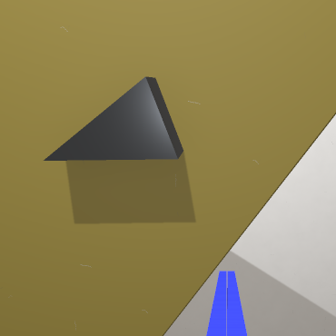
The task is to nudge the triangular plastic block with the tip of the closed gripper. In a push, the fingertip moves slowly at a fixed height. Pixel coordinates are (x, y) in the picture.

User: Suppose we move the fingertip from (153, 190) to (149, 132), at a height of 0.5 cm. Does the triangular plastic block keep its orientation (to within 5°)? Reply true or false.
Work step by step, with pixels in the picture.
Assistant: In the picture, it goes mostly up.
The center of mass is at (128, 130). Projected to the push's height, it's at (132, 128).
The push's line passes right of the center of mass.
Pushing up, right of the center of mass, turns it counterclockwise.
Answer: false
